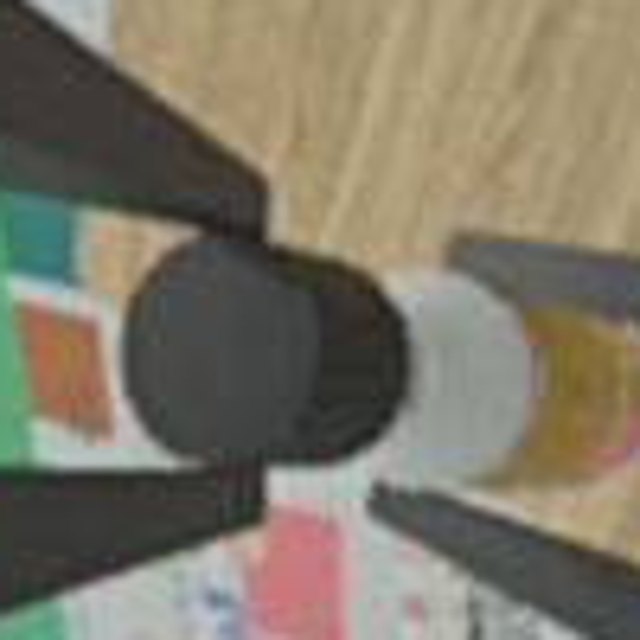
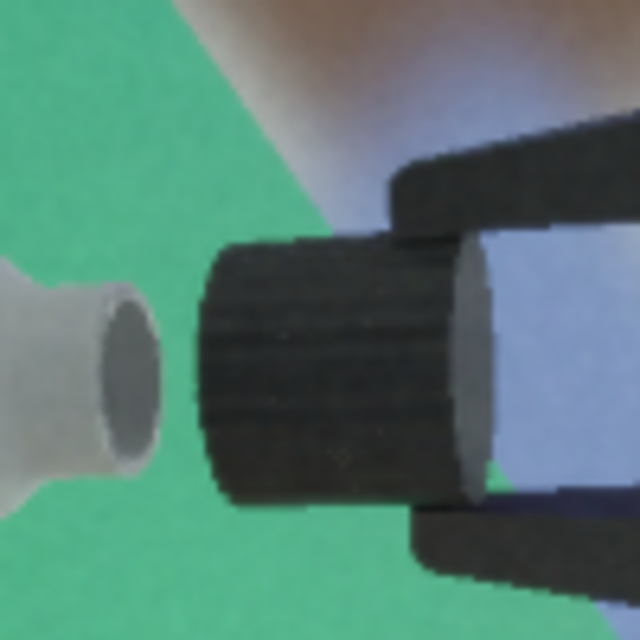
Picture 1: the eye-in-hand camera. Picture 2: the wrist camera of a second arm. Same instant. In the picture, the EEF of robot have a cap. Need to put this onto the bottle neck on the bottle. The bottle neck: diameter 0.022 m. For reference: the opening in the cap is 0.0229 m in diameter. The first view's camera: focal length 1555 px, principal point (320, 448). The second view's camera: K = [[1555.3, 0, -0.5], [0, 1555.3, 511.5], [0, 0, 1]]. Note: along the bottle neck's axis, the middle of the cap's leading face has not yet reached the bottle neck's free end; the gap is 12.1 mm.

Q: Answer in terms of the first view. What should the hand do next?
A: It's lined up and straight, so push it straight on.
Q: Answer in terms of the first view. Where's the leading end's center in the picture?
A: (316, 363)
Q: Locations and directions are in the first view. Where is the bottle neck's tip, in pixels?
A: (359, 370)
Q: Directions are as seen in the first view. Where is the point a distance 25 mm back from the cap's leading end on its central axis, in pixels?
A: (215, 349)
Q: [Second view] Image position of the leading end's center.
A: (237, 376)
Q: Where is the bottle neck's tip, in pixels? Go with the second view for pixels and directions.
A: (132, 379)
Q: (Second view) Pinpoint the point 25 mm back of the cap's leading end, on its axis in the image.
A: (473, 366)
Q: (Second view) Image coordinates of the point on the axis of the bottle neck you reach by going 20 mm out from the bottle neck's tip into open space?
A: (308, 372)
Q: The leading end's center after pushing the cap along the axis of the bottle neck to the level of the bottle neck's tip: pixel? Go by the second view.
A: (133, 380)
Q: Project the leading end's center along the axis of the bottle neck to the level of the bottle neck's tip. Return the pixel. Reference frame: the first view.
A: (357, 369)
